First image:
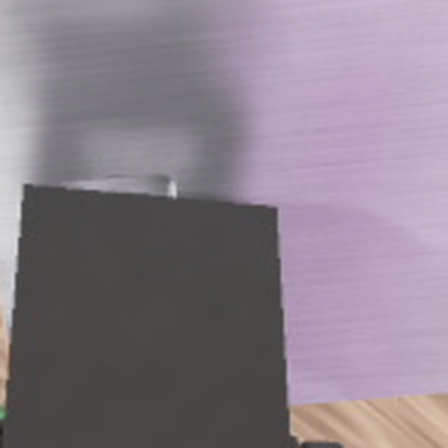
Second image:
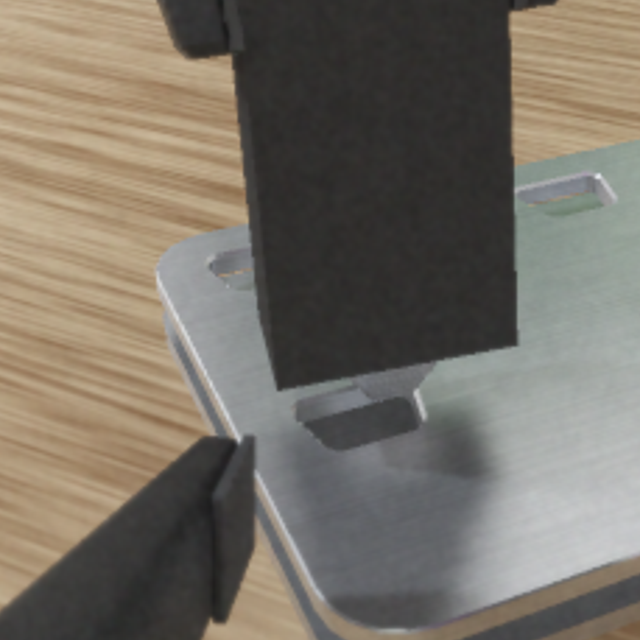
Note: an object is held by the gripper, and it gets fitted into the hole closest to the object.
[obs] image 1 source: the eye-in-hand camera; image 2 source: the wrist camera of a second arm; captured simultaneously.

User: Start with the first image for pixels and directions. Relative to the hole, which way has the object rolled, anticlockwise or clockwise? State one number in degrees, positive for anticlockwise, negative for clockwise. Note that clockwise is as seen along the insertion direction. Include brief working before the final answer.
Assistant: Across its tip, its midline runs from (115, 206) to (172, 211)
Matched to the hole, that would run from (115, 210) to (172, 206)
So it's rolled about 10° clockwise
Final answer: -10
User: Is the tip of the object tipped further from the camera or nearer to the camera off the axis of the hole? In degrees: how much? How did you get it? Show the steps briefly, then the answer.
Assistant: If it were straight, the object would be seen about 31° from end-on
It's seen about 32° from end-on
Its rear end leans 32 - 31 = 1° further from the camera, so its tip points nearer to the camera
Final answer: nearer, 1°
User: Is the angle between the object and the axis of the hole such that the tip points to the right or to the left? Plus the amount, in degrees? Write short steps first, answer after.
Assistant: Tip at (144, 208)
50 mm back along its center line: (140, 416)
If it were straight, that would be at (160, 413)
The difference has a component of 19.7 px to the left
At about 7.82 px/mm, that's 19.7 / 7.82 = 2.5 mm
Its rear end leans asin(2.5 / 50) = 3° that way, so its tip points to the right
Final answer: right, 3°
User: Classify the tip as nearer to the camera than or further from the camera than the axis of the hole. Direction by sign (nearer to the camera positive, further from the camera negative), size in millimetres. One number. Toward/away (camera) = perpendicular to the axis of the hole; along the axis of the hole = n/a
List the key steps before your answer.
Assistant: The first image: tip at (144, 208), hole at (111, 217)
The second image: tip at (389, 386), hole at (363, 412)
Let g be the gap along the axis, d the offset away from the first image's camera, and s the offset to the right in the first image
s ≈ 5.4 mm
In the first image it looks -1.1 mm out along the axis: 0.53 g + 0.85 d - 0.02 s = -1.1
In the second image it looks 4.1 mm out along the axis: 0.77 g - 0.6 d + 0.22 s = 4.1
Solving: g = 1.9 mm, d = -2.4 mm
Final answer: 2.4
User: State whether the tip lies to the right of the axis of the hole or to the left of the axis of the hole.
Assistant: right
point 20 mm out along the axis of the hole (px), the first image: (113, 287)
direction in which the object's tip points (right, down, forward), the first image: [0.04, -0.66, 0.75]
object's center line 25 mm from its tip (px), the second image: (380, 259)
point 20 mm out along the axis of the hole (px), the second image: (361, 311)
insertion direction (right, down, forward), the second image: [-0.01, 0.76, 0.65]
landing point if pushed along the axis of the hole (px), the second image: (389, 396)
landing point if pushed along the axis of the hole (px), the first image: (143, 202)
